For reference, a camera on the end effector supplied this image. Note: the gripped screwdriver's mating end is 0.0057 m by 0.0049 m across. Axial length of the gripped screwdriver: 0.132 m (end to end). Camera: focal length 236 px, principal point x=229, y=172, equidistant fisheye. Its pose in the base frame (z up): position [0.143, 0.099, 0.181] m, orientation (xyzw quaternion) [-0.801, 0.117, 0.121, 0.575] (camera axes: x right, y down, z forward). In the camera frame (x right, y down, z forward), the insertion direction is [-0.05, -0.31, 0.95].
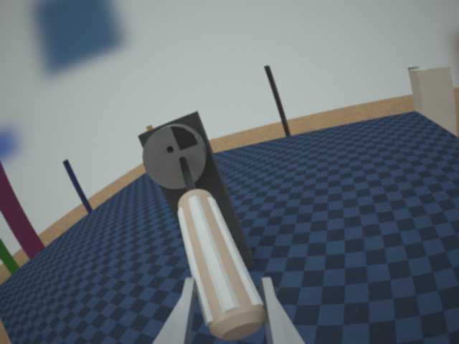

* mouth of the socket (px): x=170, y=149
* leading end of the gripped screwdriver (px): x=182, y=159
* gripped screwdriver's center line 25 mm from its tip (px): x=187, y=175
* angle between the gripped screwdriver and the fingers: 21°
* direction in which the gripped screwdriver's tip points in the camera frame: [-0.30, -0.48, 0.82]
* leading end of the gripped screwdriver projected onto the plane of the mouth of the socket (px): x=182, y=159

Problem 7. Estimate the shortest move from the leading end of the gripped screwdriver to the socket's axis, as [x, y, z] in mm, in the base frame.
[-6.2, 0.0, 10.1]

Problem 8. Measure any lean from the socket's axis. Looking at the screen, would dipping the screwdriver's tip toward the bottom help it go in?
Yes

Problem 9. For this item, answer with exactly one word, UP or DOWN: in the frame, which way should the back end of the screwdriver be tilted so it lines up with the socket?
UP

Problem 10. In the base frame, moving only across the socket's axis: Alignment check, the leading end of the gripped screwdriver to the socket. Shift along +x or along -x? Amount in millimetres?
6.2 mm -x

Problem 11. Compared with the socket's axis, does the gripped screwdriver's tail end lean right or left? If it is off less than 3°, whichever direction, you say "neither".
right

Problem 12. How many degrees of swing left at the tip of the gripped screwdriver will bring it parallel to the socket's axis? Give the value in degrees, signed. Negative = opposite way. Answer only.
-15

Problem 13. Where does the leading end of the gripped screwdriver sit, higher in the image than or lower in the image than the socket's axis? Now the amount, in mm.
7.5 mm lower

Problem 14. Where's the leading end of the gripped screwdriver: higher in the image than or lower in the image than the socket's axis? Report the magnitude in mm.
7.5 mm lower

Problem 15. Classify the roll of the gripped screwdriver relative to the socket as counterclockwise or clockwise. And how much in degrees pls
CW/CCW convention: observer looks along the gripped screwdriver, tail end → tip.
Unclear from this view: probably between 33° clockwise and 1° clockwise. A closer look or another angle would help.

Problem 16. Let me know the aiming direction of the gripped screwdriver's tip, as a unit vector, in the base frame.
[-0.18, 0.95, 0.27]
